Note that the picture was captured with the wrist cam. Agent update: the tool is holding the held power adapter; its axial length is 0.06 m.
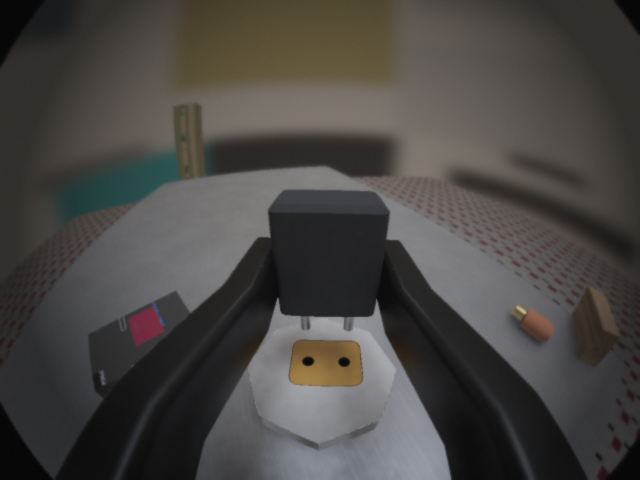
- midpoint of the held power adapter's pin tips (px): [326, 328]
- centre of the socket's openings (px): [326, 361]
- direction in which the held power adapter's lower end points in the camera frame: [-0.02, 0.90, 0.44]
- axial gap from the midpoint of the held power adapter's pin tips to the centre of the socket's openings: 28 mm
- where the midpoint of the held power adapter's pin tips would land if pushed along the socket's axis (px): [326, 360]

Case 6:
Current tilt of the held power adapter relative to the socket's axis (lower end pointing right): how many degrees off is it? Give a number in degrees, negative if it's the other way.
+0.1

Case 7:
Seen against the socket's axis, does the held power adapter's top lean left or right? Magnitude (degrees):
left, 0.1°
